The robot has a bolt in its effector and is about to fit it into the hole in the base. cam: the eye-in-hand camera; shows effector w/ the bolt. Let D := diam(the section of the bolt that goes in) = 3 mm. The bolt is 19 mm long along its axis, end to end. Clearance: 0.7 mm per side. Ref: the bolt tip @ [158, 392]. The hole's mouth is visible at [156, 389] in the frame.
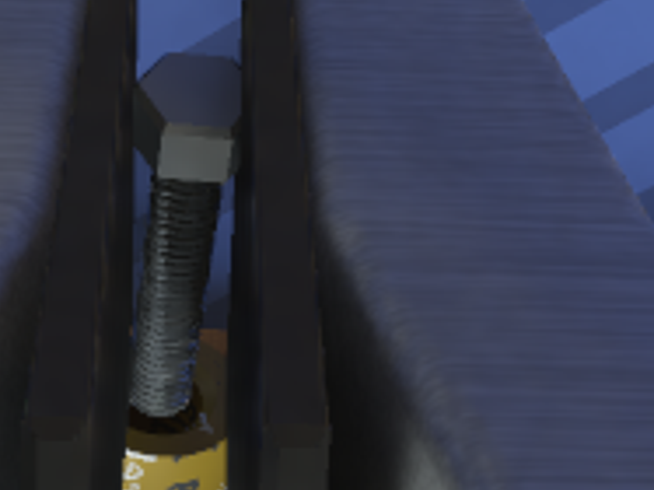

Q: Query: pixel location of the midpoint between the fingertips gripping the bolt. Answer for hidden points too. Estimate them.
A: [184, 170]
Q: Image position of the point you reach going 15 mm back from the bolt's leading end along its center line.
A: [190, 156]
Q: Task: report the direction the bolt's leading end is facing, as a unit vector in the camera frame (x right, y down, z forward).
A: [-0.11, 0.71, 0.70]
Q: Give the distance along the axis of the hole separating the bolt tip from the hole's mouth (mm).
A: 0 mm
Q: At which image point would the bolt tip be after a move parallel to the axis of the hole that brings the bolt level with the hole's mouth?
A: [157, 396]
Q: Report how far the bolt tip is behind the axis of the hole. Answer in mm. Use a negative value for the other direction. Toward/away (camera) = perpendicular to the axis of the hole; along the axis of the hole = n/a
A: 0
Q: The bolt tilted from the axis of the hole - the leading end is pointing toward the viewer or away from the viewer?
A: Away
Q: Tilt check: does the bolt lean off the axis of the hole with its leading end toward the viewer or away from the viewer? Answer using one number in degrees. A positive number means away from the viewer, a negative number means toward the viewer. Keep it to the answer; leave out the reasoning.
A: 5
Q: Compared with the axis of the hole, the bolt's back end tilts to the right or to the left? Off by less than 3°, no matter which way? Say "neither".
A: neither
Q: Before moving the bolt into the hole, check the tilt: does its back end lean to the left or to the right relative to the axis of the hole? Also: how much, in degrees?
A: Left, 2°
